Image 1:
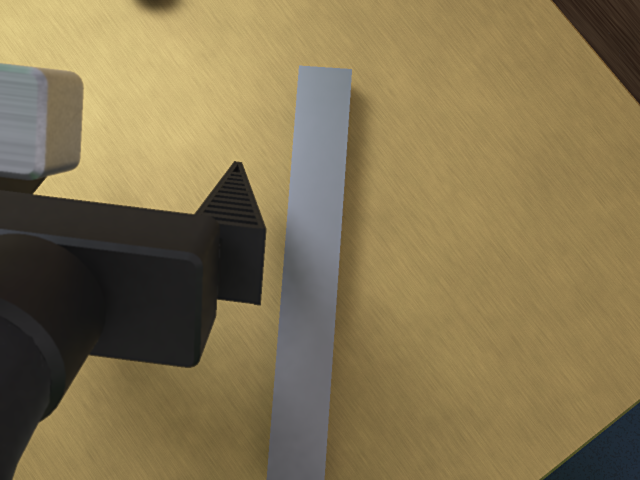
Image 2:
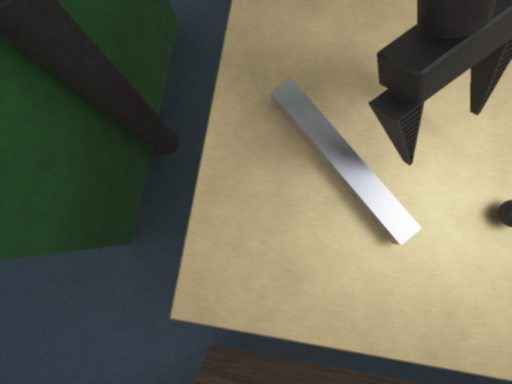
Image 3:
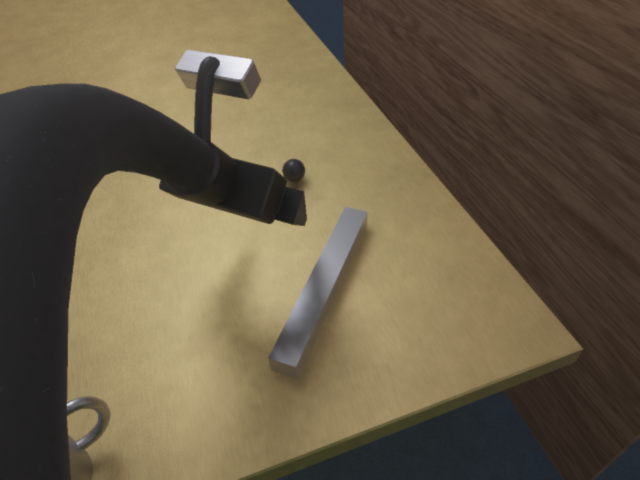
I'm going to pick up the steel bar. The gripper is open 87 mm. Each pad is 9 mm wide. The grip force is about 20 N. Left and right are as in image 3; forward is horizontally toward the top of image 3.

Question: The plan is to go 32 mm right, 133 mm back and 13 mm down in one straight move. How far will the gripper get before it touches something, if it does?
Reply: All the way
